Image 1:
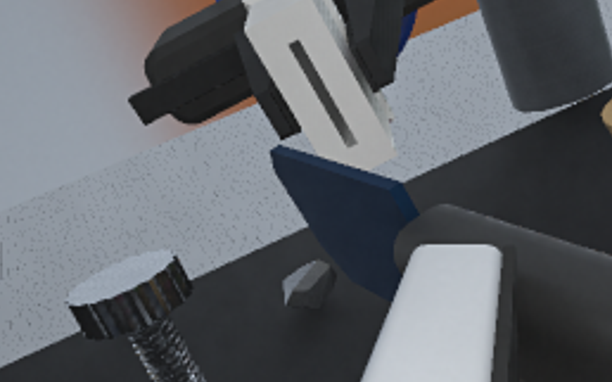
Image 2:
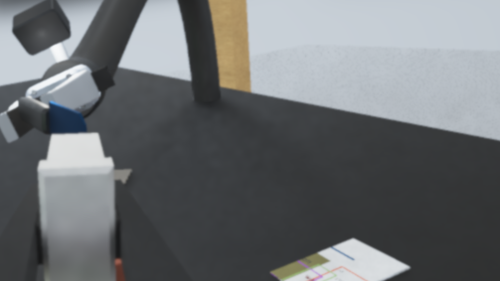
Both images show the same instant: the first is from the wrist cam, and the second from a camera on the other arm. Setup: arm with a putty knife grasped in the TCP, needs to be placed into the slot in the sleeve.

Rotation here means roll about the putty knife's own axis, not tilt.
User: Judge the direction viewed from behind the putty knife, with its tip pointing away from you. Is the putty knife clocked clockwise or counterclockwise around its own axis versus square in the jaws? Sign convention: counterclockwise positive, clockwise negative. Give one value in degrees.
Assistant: 28

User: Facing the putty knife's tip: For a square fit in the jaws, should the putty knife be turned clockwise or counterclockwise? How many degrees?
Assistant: Counterclockwise, 28°

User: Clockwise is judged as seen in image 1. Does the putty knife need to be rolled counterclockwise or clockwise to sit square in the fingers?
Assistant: Clockwise

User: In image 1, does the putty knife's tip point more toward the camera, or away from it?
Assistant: Away
